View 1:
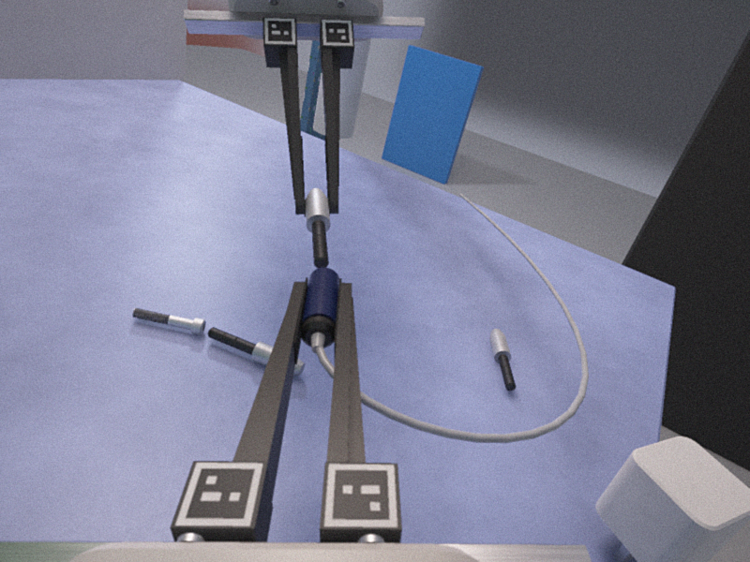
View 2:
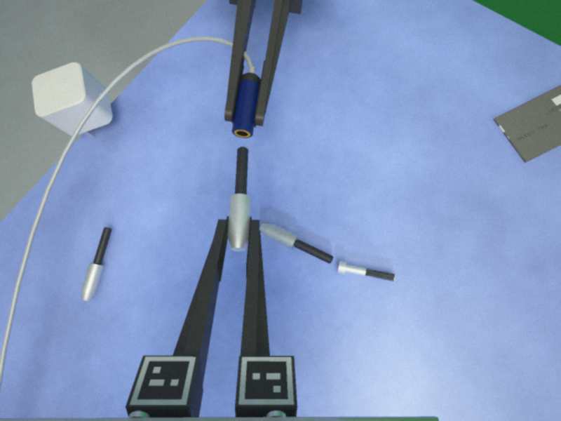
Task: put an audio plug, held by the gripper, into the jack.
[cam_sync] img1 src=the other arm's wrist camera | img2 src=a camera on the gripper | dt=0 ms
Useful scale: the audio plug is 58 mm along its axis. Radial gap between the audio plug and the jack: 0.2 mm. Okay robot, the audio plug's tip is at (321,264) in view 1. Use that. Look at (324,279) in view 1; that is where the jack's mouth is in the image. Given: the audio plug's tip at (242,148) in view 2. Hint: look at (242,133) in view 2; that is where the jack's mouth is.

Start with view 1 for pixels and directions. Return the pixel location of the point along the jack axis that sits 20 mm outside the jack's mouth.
(327,255)

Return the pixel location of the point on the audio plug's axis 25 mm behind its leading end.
(318,230)

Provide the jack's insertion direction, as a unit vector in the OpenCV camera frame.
[0.03, 0.54, -0.84]

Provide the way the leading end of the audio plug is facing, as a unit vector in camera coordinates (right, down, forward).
[0.13, 0.64, -0.76]

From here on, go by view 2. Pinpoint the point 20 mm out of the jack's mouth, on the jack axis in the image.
(237,166)

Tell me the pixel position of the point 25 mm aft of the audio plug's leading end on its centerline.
(240,189)

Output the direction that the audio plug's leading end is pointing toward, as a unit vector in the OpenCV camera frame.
[0.01, -0.93, 0.36]

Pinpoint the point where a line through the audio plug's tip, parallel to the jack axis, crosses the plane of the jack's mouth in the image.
(245,132)

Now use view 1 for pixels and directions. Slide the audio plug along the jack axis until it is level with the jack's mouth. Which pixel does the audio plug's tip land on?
(319,276)

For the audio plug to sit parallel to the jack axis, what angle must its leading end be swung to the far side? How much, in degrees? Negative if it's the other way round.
-6

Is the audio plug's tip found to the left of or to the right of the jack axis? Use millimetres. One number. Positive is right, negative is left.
-2.0

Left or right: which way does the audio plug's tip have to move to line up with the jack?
right

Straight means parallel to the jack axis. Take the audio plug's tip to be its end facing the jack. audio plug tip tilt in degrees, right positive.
7

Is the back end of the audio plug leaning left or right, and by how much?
Left, 7°

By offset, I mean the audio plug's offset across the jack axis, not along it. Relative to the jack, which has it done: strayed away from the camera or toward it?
toward

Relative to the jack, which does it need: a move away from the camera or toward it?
away

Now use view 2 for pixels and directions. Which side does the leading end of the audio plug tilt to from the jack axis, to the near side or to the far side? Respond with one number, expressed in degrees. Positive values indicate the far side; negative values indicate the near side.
8
